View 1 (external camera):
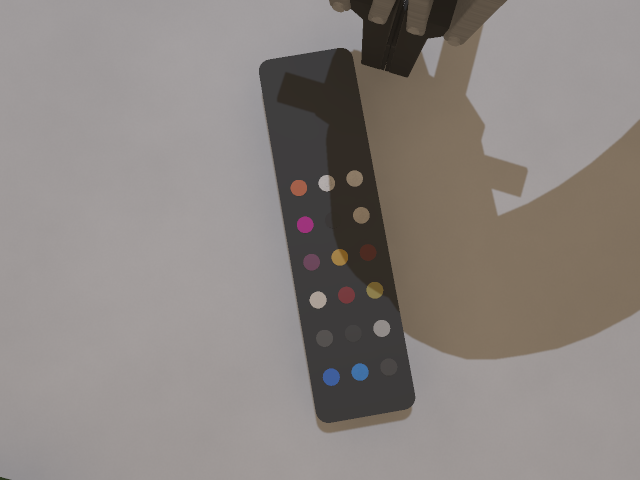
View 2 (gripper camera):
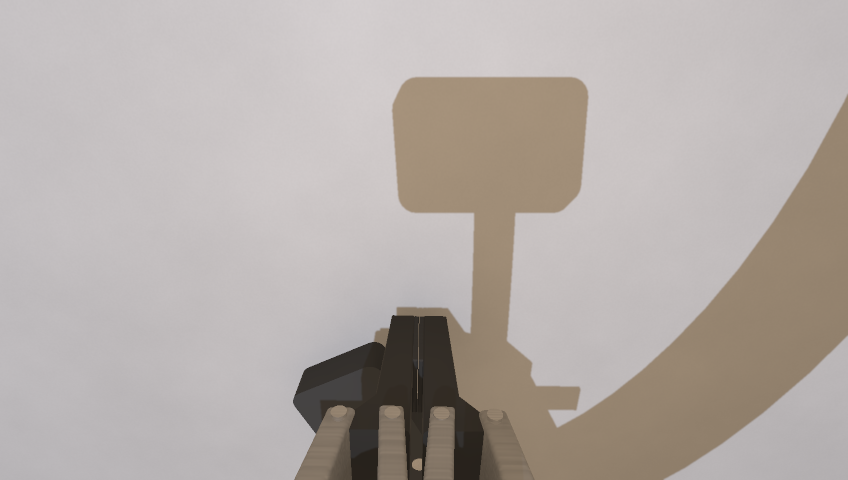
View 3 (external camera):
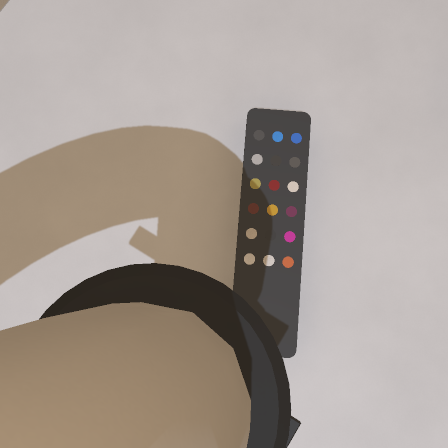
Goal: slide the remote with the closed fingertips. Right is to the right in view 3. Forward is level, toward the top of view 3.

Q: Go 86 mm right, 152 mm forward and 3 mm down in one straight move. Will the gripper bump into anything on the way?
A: Yes
